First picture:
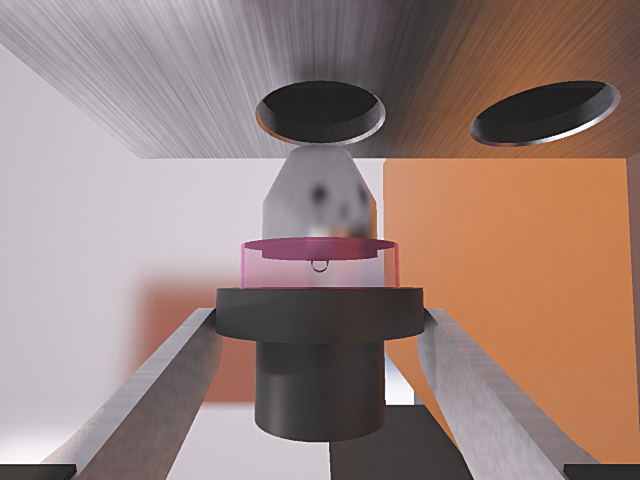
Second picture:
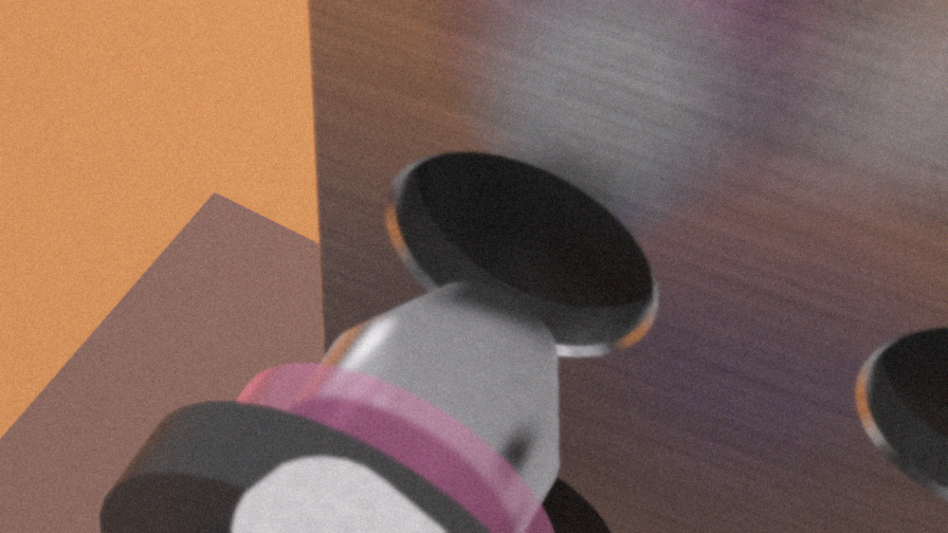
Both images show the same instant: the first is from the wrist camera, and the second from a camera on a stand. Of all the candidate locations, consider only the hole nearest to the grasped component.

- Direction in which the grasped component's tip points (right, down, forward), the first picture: [0.00, -0.99, 0.12]

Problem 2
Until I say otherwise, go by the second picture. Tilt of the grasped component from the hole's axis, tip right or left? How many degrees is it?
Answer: 3.7° right

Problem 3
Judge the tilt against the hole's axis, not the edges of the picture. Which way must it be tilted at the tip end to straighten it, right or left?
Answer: left
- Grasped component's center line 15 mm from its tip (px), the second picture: (439, 418)

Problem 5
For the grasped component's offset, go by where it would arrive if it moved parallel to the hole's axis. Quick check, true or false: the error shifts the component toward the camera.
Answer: True
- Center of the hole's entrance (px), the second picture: (519, 258)
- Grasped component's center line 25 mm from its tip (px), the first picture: (319, 242)
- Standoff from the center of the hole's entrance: 12.1 mm
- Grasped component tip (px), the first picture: (319, 155)
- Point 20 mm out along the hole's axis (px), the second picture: (457, 374)
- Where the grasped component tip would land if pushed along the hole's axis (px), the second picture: (532, 261)
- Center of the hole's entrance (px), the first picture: (320, 119)
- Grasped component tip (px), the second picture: (495, 330)
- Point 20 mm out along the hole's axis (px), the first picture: (320, 184)
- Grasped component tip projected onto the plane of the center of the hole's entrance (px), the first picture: (319, 116)

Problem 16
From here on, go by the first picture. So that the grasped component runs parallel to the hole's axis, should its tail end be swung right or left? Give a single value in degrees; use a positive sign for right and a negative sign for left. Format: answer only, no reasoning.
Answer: -0.2

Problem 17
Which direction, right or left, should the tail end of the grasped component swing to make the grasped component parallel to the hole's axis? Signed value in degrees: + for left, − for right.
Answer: 0.2
